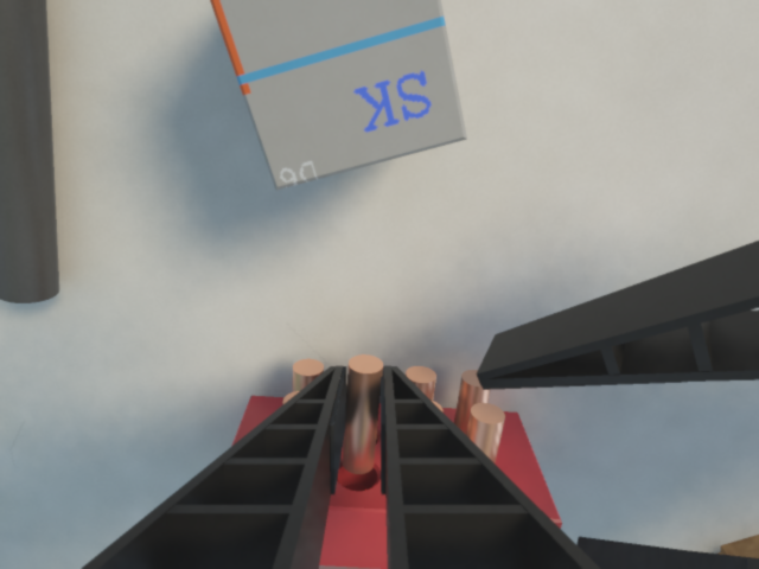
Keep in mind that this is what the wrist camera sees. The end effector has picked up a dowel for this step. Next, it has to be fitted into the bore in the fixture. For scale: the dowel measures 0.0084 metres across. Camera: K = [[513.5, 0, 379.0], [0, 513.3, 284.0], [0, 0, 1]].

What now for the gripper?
Shift the dowel 2 mm closer to the camera. Then slide it straight in.
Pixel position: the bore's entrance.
(358,473)
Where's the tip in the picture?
(358,462)
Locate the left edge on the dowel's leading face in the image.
(342,461)
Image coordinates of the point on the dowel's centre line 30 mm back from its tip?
(365,365)
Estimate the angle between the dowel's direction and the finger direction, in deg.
75 degrees
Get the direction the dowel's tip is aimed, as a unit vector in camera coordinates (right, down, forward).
[-0.08, 0.92, 0.39]
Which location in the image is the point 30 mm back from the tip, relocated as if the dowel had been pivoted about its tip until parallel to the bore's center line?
(365,365)
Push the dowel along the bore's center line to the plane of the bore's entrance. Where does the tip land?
(357,467)
